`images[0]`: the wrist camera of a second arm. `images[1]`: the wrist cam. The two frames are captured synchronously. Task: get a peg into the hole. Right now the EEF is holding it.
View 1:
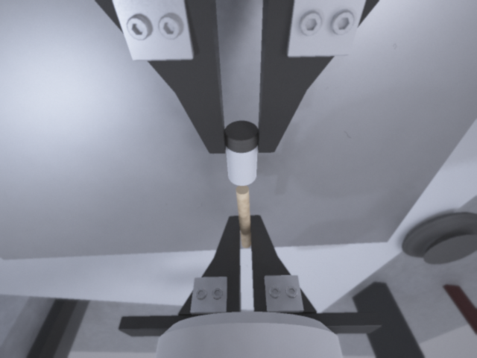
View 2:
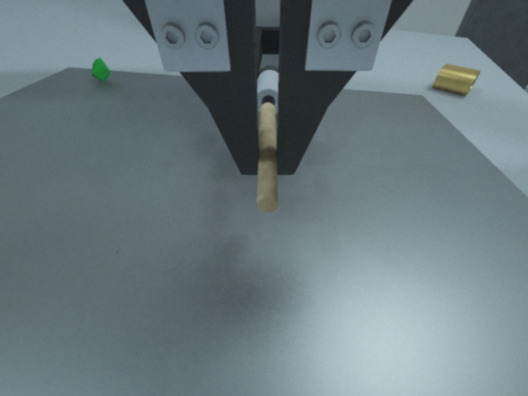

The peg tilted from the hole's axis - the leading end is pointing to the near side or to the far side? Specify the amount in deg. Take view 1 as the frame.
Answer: far side, 1°

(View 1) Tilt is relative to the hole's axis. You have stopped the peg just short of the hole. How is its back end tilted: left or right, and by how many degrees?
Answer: Right, 2°

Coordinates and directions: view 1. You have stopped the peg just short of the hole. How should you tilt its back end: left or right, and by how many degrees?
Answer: Left, 2°

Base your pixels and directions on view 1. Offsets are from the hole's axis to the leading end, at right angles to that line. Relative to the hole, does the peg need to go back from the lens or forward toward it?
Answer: Back from the lens, 1.4 mm.

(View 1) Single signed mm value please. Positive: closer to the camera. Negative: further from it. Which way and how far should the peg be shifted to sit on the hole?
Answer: -1.4

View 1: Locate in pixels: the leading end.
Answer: (242, 189)

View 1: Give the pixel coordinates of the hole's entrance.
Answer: (242, 175)

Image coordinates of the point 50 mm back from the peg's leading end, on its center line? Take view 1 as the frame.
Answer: (245, 236)

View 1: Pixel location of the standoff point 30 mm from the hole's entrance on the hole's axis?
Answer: (242, 209)

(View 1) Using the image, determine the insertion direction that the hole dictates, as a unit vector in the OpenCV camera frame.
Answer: [-0.02, -0.67, -0.74]

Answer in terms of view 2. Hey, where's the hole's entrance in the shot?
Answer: (268, 102)

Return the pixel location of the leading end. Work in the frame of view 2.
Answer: (267, 109)

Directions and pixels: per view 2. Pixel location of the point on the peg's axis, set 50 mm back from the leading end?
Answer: (267, 182)

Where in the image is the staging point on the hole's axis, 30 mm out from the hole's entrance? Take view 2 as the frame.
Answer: (266, 137)

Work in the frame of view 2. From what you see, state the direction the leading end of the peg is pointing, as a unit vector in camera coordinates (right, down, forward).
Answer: [0.01, -0.73, 0.68]

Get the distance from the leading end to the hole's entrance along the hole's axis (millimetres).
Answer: 9.4 mm

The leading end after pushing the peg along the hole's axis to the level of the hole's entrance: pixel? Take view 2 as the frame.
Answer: (268, 99)

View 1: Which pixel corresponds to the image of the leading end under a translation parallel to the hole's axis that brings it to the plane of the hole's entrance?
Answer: (242, 177)

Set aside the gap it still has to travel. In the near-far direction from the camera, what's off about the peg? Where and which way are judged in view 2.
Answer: It's too near the camera.

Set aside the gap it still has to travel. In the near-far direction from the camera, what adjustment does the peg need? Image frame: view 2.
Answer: Move it farther from the camera.
